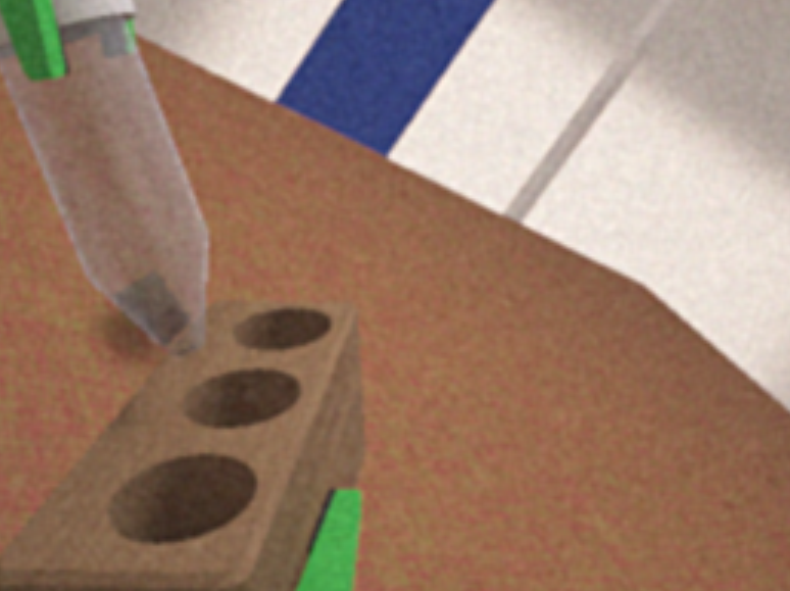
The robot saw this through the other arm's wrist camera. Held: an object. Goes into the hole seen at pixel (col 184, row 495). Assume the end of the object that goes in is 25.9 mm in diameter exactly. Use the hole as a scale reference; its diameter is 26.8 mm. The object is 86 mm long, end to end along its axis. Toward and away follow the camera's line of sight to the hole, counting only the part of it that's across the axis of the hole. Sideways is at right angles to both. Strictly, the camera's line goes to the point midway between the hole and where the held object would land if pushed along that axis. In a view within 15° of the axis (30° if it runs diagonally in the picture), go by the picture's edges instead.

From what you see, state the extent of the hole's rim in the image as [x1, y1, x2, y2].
[107, 453, 257, 544]
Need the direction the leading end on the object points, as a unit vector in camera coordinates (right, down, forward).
[0.31, 0.94, 0.17]
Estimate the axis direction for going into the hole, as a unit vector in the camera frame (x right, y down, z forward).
[0.02, 0.97, 0.26]
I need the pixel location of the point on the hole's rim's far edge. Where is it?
(180,456)
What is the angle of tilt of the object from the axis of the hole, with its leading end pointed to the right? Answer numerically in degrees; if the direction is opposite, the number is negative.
14
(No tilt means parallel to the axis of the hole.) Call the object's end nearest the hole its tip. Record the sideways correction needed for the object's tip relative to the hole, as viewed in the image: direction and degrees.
Left, 14°
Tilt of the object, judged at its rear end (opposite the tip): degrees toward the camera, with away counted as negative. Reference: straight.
-10°
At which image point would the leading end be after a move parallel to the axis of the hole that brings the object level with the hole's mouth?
(194,403)
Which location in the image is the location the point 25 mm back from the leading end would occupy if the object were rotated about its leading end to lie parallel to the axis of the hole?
(176,245)
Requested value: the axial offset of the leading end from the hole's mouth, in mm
13 mm
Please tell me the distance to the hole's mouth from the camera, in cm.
17.3 cm
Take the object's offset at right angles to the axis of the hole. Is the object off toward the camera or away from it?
away
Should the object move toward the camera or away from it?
toward
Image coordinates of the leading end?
(188,351)
